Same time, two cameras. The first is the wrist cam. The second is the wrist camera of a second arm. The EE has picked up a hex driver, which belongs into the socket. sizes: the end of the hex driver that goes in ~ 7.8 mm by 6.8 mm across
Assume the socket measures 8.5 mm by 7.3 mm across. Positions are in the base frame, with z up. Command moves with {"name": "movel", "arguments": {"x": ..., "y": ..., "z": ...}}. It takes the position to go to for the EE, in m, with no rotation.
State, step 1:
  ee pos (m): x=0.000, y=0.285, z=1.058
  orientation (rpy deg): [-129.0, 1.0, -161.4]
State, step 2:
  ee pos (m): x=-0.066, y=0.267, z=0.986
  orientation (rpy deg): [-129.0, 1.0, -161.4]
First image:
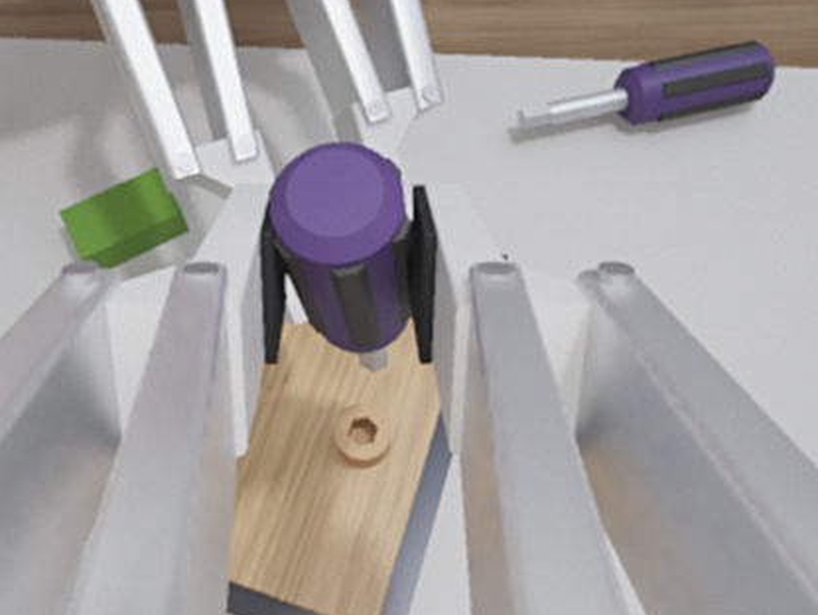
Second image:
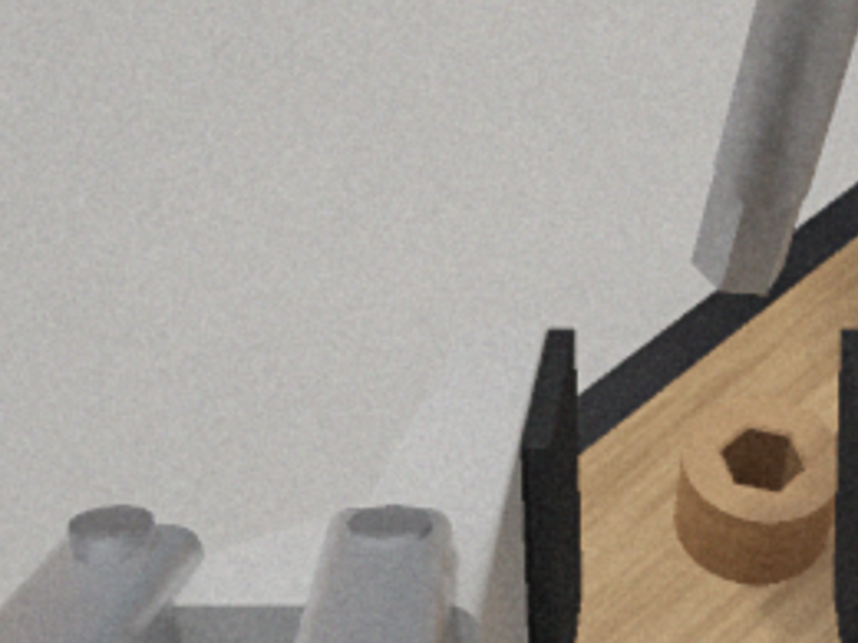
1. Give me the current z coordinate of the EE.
0.986 m
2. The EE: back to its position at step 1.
{"name": "movel", "arguments": {"x": 0.000, "y": 0.285, "z": 1.058}}
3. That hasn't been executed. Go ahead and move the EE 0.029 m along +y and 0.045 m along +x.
{"name": "movel", "arguments": {"x": -0.021, "y": 0.296, "z": 0.986}}
